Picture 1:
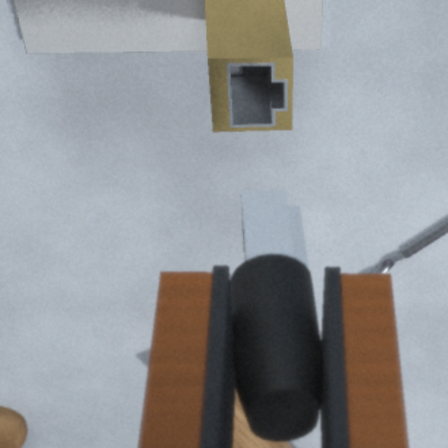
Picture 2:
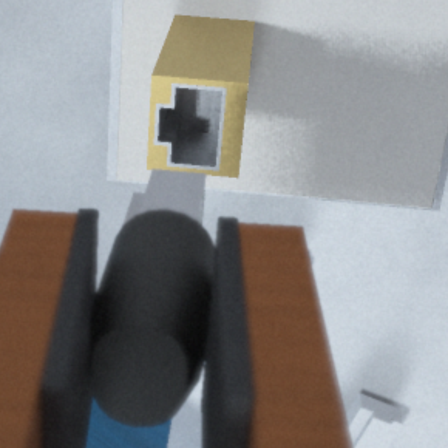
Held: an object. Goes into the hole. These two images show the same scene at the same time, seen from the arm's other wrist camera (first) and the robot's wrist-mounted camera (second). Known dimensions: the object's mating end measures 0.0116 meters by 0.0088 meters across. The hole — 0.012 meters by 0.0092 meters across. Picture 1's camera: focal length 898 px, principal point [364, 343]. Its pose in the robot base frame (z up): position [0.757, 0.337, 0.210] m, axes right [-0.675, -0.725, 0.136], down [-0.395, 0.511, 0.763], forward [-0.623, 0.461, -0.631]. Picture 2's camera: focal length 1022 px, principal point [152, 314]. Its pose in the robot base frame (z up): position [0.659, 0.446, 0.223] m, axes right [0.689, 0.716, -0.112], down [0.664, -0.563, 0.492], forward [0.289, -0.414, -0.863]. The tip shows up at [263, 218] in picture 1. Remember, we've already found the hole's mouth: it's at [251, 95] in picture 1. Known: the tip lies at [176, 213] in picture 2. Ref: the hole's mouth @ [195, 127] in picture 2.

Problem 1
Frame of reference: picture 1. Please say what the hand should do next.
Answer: It's lined up and straight, so slide it straight in.
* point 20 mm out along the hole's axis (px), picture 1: [258, 168]
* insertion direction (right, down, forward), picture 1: [-0.14, -0.76, 0.63]
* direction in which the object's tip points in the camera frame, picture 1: [-0.14, -0.76, 0.63]
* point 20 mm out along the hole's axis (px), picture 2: [184, 177]
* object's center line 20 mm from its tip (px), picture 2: [159, 289]
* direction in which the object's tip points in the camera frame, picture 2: [0.11, -0.49, 0.86]
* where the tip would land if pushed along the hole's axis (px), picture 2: [195, 128]
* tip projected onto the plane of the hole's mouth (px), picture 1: [252, 95]
